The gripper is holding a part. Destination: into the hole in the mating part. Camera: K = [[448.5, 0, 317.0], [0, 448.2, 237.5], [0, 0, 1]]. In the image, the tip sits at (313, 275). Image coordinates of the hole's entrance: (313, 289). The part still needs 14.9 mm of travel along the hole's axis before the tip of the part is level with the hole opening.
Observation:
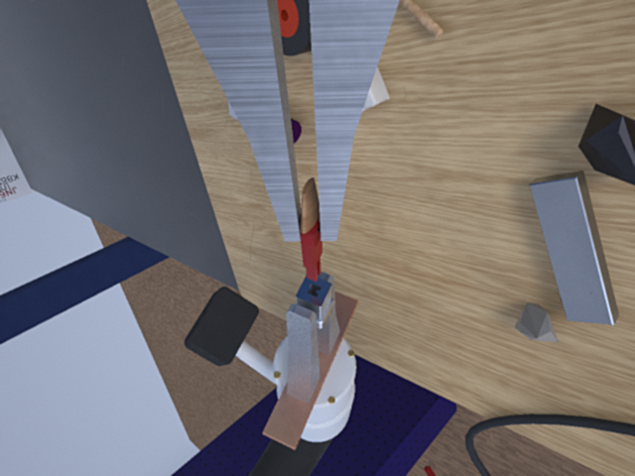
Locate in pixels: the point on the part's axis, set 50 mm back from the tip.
(310, 213)
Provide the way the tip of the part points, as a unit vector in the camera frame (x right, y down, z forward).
[0.02, 0.48, 0.88]
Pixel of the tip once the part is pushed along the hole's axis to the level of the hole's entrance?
(314, 290)
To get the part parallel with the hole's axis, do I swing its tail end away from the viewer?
Yes
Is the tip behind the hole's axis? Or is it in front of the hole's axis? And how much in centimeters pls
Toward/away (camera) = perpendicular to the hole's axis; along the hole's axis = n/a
In front, 0.02 cm
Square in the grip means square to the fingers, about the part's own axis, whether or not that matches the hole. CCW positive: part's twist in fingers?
-26°
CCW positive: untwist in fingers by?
+26°
